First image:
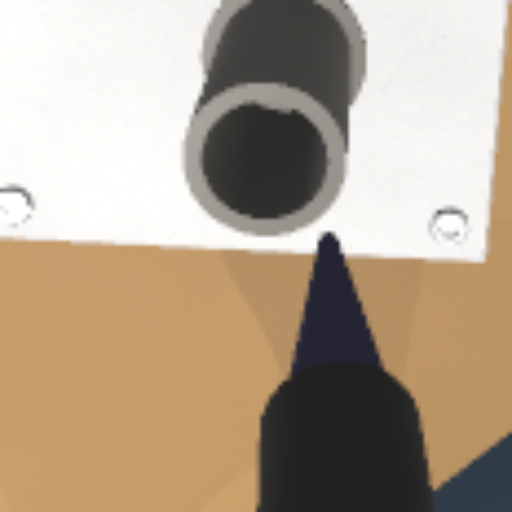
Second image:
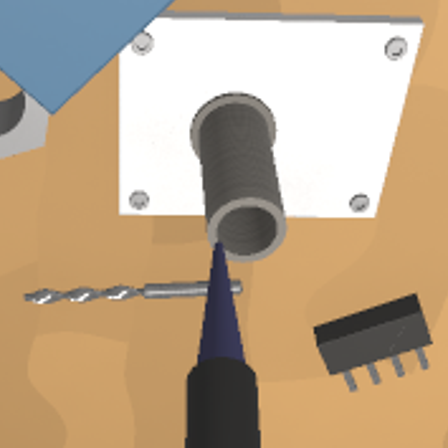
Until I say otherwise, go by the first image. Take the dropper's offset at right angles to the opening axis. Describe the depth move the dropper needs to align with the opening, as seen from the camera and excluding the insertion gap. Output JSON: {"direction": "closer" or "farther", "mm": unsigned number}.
{"direction": "closer", "mm": 3.8}

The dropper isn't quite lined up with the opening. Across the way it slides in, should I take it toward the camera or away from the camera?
toward

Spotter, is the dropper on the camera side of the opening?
No

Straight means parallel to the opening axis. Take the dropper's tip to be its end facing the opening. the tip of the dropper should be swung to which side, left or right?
right

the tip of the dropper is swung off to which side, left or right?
left

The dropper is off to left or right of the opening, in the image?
Right

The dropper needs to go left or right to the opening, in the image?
Left

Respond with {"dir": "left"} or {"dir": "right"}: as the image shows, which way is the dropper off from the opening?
{"dir": "right"}
